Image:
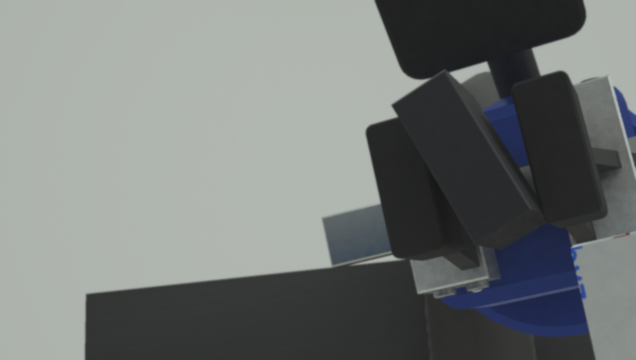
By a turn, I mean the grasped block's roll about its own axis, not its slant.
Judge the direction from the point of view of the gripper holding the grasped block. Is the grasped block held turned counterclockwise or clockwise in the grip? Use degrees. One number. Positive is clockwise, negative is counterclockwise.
+18

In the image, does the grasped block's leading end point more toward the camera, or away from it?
toward

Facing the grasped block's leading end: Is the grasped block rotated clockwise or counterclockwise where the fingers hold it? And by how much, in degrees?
18 deg counterclockwise
